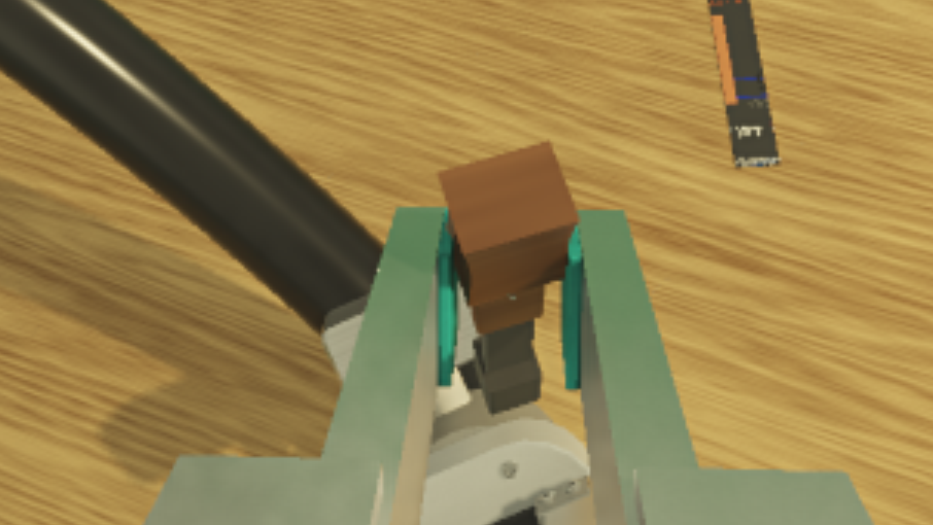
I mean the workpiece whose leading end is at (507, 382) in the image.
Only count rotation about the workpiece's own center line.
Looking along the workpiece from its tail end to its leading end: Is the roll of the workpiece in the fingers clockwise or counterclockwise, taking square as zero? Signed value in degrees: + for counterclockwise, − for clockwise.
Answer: 18
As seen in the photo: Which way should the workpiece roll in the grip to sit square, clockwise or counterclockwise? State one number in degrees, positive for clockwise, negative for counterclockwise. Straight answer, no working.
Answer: 18
